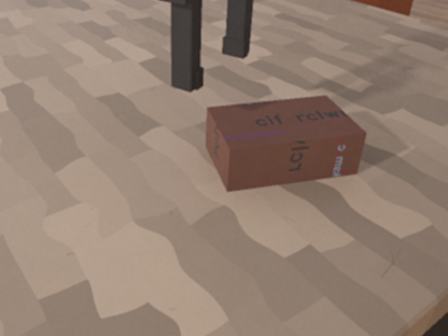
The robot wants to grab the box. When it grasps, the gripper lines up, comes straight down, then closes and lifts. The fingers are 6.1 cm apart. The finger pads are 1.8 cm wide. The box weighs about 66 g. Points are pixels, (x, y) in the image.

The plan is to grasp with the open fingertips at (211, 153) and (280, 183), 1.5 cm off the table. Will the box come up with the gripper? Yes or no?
No
